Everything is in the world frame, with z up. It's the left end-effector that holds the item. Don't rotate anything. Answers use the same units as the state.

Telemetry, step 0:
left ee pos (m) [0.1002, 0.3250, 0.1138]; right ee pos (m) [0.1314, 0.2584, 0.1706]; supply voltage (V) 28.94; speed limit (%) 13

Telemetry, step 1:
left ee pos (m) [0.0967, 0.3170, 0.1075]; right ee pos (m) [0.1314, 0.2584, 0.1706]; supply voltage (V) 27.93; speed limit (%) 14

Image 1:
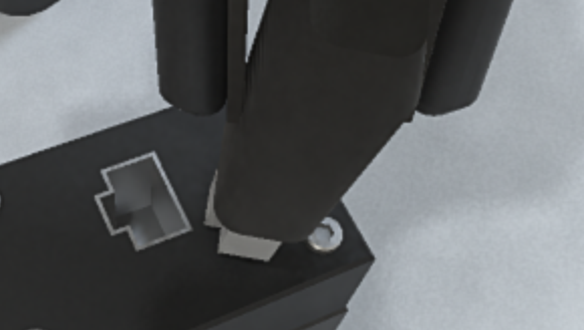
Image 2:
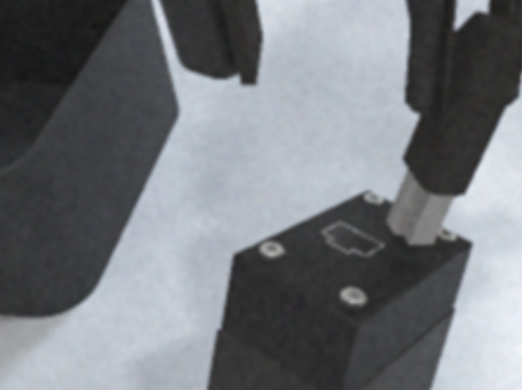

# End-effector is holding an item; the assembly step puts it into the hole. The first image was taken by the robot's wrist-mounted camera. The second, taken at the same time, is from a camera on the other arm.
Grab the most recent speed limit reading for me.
14%
